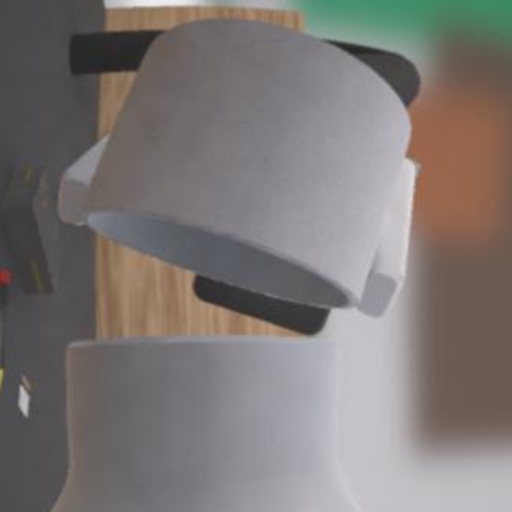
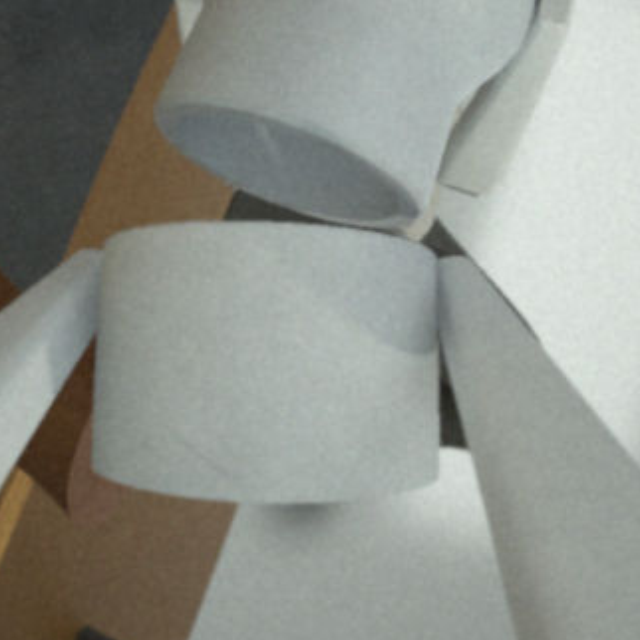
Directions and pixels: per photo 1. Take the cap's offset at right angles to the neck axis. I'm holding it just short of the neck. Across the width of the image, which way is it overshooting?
To the right.
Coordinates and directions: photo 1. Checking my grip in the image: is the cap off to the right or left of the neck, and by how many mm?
Right, 2.3 mm
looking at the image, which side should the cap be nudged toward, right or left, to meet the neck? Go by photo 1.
left
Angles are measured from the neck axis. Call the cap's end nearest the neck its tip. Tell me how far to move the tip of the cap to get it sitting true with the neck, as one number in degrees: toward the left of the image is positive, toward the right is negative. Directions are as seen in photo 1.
-17.9°
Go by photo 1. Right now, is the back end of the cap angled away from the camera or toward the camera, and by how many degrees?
Toward the camera, 2.0 degrees
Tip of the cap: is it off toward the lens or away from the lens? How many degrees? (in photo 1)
Away from the lens, 2.0°
